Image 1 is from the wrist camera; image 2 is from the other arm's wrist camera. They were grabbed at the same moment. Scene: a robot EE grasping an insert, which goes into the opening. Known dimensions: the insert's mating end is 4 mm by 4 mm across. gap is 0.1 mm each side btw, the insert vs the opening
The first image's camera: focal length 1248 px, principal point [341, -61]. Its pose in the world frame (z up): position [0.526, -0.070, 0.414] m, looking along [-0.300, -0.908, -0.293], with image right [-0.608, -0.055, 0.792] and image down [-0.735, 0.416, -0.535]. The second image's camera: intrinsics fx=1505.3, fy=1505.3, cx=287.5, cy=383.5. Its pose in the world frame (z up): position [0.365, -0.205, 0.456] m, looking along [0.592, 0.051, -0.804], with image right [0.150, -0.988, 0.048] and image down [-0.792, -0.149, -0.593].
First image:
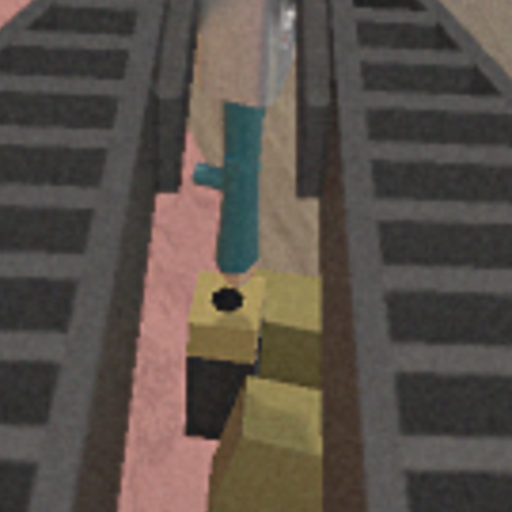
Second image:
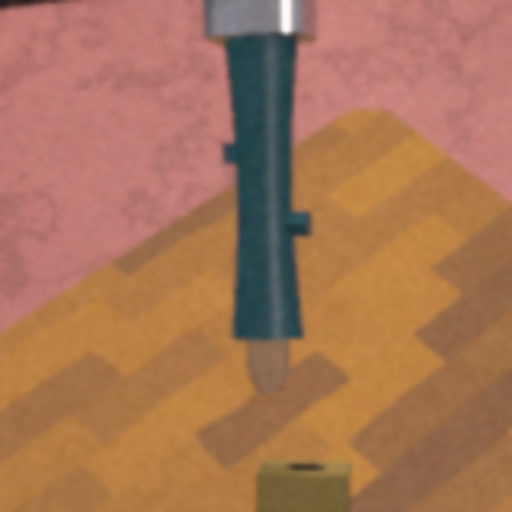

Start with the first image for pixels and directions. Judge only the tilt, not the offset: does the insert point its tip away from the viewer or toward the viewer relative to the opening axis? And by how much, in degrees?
2° away

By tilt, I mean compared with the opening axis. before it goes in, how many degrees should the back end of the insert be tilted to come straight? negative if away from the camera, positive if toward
-2°

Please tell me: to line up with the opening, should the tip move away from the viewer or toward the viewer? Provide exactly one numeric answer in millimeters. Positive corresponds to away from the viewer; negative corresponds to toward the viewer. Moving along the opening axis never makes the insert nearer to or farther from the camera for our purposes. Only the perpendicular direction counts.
3.8

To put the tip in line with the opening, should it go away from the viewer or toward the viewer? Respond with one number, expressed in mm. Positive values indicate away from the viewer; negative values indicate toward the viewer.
3.8

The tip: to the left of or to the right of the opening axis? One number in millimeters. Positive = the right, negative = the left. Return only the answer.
1.0

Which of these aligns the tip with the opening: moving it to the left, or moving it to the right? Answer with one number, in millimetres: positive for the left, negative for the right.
1.0

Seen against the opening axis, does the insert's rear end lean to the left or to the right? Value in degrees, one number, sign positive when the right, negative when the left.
0
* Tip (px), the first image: [236, 281]
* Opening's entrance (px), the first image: [227, 299]
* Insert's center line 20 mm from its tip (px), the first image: [241, 169]
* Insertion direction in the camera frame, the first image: [-0.08, 0.84, 0.53]
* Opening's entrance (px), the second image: [304, 467]
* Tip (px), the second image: [269, 392]
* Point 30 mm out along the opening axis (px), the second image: [310, 171]
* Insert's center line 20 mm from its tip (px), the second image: [264, 193]
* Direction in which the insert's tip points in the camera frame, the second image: [0.02, 1.00, 0.10]
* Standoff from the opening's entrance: 7.8 mm
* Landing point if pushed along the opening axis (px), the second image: [267, 468]
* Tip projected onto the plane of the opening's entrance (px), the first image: [234, 322]
